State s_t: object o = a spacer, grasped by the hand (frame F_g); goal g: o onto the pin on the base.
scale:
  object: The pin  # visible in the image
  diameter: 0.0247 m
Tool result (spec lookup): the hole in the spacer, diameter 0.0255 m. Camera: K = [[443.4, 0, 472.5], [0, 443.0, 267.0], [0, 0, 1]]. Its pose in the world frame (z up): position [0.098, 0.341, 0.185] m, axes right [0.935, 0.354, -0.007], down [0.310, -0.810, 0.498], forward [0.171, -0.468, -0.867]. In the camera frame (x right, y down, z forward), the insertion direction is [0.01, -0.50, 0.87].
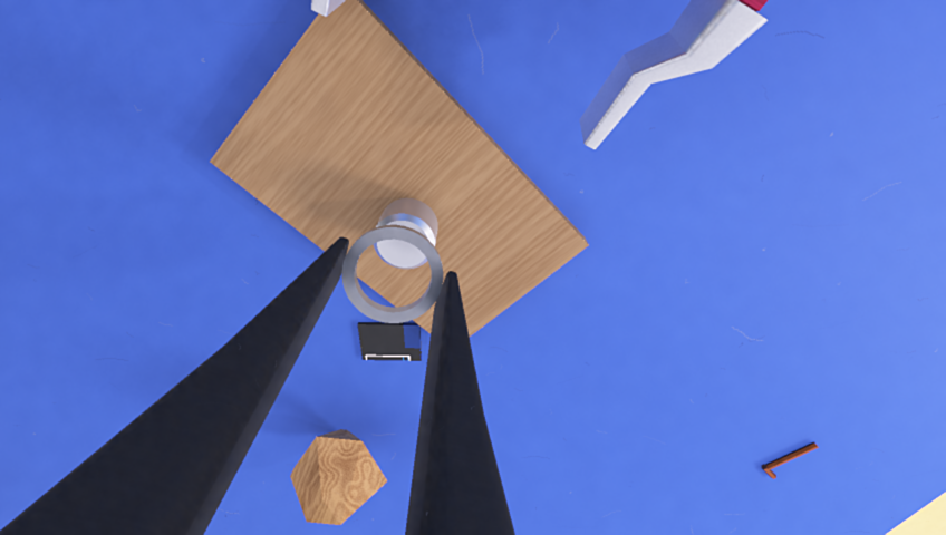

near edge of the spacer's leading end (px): x=408, y=227
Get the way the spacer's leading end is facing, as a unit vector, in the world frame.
[-0.01, -0.27, -0.96]
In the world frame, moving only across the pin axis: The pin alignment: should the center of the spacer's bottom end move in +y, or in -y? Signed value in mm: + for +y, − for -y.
-1.6
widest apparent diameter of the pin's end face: 53 px
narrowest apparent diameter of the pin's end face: 46 px
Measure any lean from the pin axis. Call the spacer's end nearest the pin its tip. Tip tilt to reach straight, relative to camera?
16° toward the camera.
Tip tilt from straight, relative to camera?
16° away from the camera.
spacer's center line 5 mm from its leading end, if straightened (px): x=391, y=280
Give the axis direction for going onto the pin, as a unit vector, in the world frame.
[0.00, 0.00, -1.00]
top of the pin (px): x=403, y=244
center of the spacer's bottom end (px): x=394, y=272
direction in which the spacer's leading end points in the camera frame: [-0.10, -0.27, 0.96]
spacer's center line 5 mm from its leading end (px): x=393, y=276
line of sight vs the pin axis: 28 deg
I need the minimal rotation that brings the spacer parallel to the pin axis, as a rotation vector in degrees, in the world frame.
[16, -1, 0]
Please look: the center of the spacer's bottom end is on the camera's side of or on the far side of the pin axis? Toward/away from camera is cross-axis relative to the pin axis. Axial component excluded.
camera's side
